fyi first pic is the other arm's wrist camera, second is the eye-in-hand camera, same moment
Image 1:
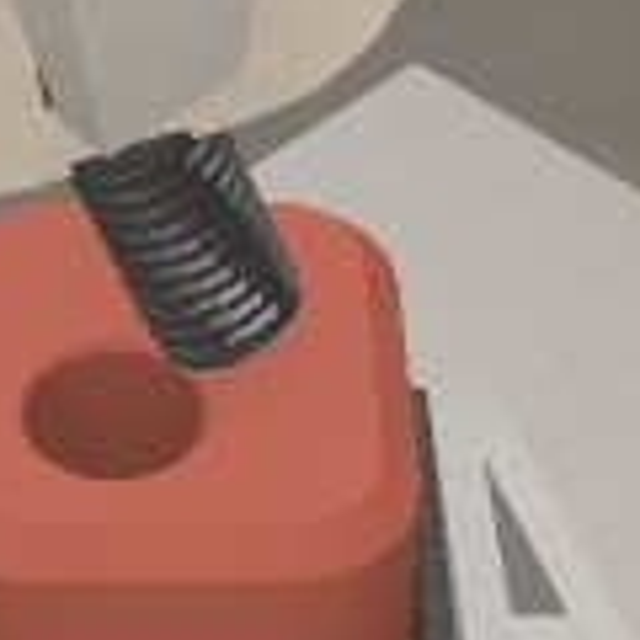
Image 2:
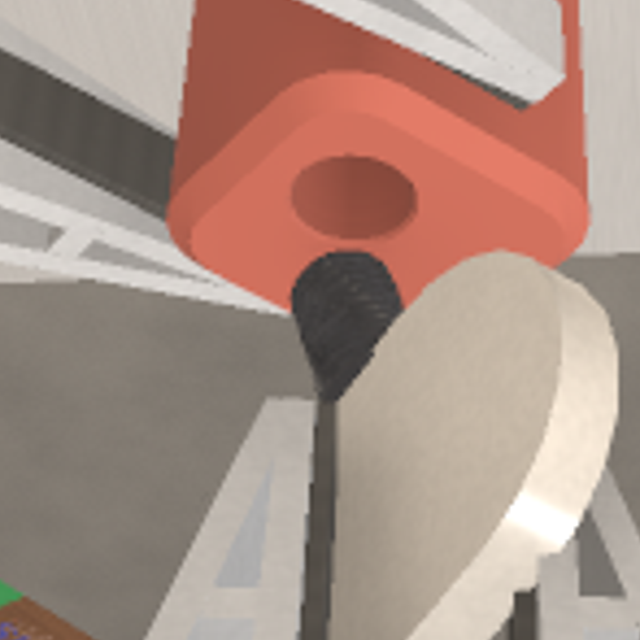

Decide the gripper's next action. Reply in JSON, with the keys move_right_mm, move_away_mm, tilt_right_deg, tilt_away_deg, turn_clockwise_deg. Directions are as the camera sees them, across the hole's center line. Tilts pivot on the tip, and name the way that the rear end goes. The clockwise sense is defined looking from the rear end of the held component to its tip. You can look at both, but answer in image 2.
{"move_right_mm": 0.4, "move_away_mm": -6.7, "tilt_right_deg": -12, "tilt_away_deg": 17, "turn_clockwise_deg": 0}
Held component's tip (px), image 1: (230, 315)
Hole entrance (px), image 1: (115, 409)
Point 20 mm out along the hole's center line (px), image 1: (107, 90)
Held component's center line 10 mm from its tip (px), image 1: (156, 170)
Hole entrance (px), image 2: (352, 201)
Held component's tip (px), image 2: (342, 292)
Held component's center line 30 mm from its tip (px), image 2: (429, 549)
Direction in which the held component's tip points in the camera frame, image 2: [-0.18, -0.47, 0.86]
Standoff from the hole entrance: 2.9 mm
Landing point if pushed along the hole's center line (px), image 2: (344, 262)
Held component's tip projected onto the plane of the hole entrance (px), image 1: (229, 357)
